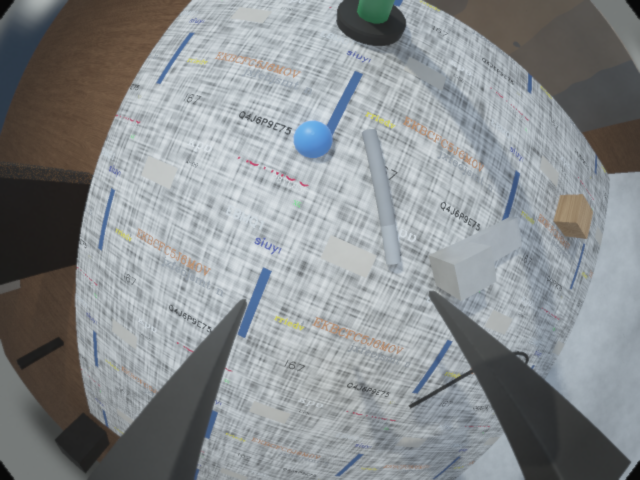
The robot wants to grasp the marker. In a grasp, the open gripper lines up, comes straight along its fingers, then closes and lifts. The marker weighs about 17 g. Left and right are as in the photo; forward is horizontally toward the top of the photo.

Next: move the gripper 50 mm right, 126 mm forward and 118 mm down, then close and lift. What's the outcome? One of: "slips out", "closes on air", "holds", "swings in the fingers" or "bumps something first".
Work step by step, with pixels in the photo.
Open fingertips: (331, 131) and (421, 135)
Their height above the table: 19 mm
Way in: clear.
Between the pads: nothing. They close 3 mm short of it.
Answer: closes on air
